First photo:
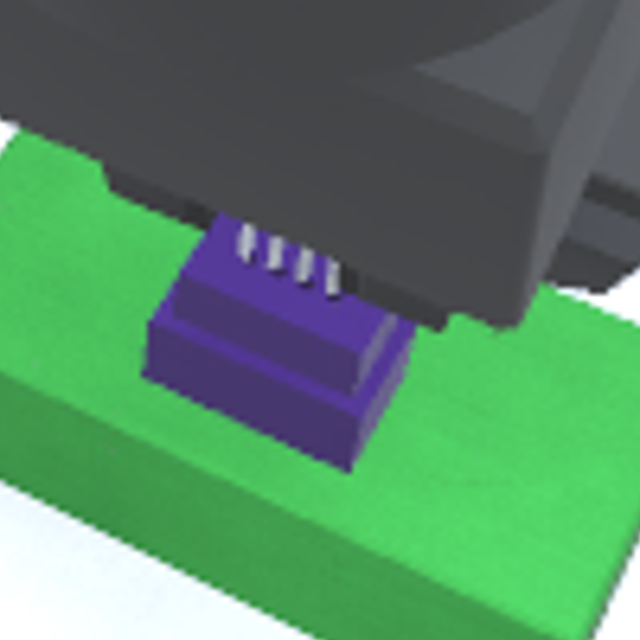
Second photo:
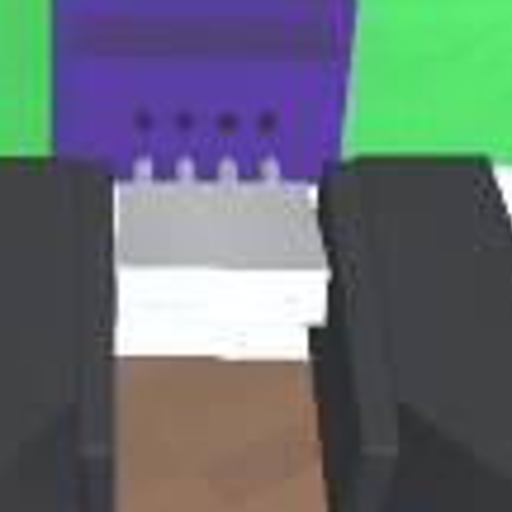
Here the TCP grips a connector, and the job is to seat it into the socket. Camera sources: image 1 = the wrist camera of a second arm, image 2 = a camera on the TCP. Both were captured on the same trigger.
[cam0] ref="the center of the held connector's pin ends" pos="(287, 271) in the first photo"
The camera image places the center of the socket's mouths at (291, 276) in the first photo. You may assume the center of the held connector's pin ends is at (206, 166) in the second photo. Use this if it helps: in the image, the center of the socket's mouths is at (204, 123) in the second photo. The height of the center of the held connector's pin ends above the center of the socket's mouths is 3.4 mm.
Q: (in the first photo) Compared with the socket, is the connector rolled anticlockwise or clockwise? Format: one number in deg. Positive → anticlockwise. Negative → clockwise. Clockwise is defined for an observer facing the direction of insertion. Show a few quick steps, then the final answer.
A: Across its leading end, its midline runs from (239, 251) to (336, 291)
Matched to the socket, that would run from (239, 251) to (335, 292)
So it's rolled about 1° anticlockwise
Answer: 1

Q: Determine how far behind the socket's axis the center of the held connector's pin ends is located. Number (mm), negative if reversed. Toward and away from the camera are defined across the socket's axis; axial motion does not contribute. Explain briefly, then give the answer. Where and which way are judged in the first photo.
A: The first photo: leading end at (287, 271), socket at (291, 276)
The second photo: leading end at (206, 166), socket at (204, 123)
Let g be the gap along the axis, d the offset away from the first photo's camera, and s the offset to the right in the first photo
s ≈ -0.6 mm
In the first photo it looks 0.4 mm out along the axis: 0.64 g + 0.77 d = 0.4
In the second photo it looks 3.6 mm out along the axis: 0.48 g - 0.87 d - 0.11 s = 3.6
Solving: g = 3.3 mm, d = -2.2 mm
Answer: -2.2

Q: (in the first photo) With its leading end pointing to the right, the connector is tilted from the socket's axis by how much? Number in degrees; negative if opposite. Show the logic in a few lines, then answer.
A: Leading end at (287, 271)
10 mm back along its center line: (299, 209)
If it were straight, that would be at (298, 214)
The difference has a component of 0.6 px to the right
At about 9.27 px/mm, that's 0.6 / 9.27 = 0.1 mm
Its rear end leans asin(0.1 / 10) = 1° that way, so its leading end points to the left
Answer: -1

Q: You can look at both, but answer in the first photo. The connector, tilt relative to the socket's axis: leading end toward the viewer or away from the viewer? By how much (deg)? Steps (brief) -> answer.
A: If it were straight, the connector would be seen about 40° from end-on
It's seen about 44° from end-on
Its rear end leans 44 - 40 = 4° away from the viewer, so its leading end points toward the viewer
Answer: 4° toward
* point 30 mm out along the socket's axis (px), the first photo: (325, 99)
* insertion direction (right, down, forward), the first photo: [0.02, 0.70, 0.71]
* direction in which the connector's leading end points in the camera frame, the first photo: [-0.01, 0.75, 0.66]
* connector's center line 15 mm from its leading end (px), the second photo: (215, 254)
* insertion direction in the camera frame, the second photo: [0.01, -0.53, 0.85]
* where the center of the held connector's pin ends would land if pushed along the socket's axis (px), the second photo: (204, 146)
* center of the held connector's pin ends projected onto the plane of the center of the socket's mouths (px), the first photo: (284, 290)
